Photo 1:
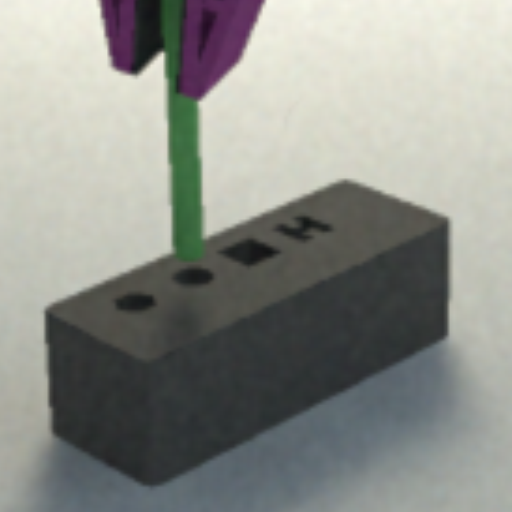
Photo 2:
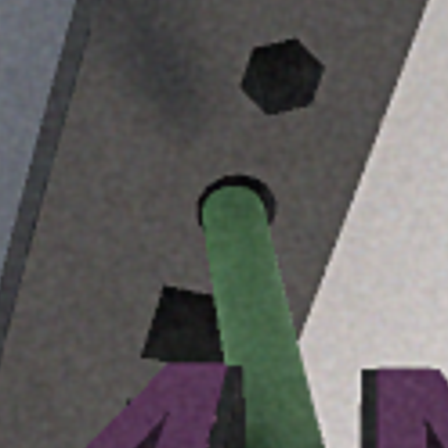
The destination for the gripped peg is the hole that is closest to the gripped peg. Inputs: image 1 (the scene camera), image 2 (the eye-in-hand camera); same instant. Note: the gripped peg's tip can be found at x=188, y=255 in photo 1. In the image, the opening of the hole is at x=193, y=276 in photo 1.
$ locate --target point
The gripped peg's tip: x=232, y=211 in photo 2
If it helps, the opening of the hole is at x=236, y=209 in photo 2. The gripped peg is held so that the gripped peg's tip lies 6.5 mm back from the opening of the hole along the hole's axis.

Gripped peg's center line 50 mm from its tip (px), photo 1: x=179, y=27
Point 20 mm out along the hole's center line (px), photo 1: x=190, y=188
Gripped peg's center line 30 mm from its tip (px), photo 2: x=265, y=372
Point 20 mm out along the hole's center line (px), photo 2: x=257, y=307
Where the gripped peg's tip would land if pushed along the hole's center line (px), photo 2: x=227, y=183
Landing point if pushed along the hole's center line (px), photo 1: x=189, y=284
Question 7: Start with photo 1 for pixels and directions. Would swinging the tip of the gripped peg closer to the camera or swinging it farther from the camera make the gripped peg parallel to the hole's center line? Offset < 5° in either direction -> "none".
none
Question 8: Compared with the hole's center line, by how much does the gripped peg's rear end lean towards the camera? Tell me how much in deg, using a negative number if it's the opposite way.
+1
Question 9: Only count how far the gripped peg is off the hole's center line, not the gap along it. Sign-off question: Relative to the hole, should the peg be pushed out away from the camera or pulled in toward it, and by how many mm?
Out away from the camera, 3 mm
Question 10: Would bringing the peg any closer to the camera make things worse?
Yes
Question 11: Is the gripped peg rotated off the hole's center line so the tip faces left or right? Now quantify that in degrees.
0°
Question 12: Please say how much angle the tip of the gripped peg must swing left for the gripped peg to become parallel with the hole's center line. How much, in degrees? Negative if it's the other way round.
0
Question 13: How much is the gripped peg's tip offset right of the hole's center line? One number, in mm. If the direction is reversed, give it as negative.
-1
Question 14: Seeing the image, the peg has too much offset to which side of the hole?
The left
